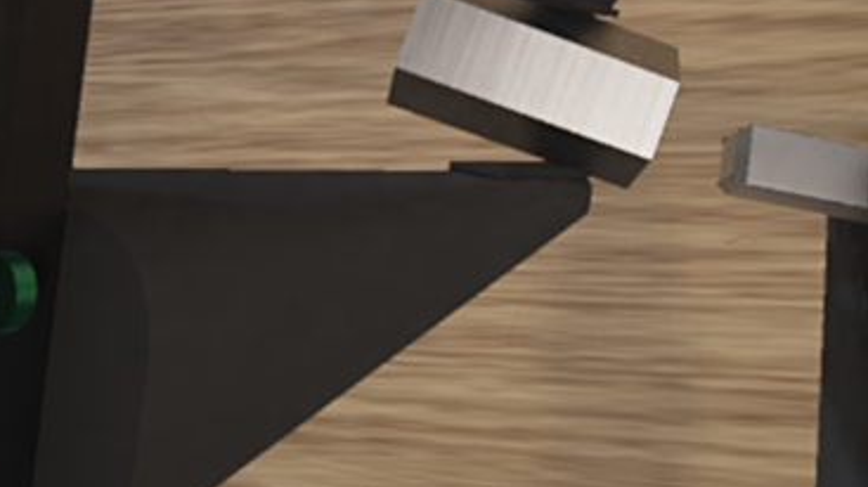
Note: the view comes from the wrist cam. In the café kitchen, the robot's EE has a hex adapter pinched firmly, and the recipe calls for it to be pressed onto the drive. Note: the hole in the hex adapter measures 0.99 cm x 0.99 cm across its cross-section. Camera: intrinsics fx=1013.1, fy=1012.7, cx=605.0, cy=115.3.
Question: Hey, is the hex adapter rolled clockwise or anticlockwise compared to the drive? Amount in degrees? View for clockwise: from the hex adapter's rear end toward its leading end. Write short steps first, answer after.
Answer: Across its leading end, its midline runs from [630, 185] to [678, 53]
Matched to the drive, that would run from [634, 185] to [673, 56]
So it's rolled about 17° clockwise
Final answer: 17 degrees clockwise
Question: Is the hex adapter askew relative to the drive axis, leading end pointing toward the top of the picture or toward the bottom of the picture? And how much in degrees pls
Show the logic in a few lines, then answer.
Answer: Leading end at [654, 119]
30 mm back along its center line: [459, 47]
If it were straight, that would be at [451, 77]
The difference has a component of 30.6 px toward the top of the picture
At about 7.06 px/mm, that's 30.6 / 7.06 = 4.3 mm
Its rear end leans asin(4.3 / 30) = 8° that way, so its leading end points toward the bottom of the picture
Final answer: 8 degrees down
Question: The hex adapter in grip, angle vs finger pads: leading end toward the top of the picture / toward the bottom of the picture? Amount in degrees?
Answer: 12 degrees down
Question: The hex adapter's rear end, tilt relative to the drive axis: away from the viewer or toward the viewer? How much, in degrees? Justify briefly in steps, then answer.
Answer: If it were straight, the hex adapter would be seen about 76° from end-on
It's seen about 79° from end-on
Its rear end leans 79 - 76 = 3° away from the viewer, so its leading end points toward the viewer
Final answer: 3 degrees away
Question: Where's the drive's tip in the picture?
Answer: [727, 157]
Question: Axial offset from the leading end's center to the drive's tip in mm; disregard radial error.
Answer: 12.2 mm
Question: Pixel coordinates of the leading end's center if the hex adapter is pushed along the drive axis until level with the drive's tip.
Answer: [732, 135]
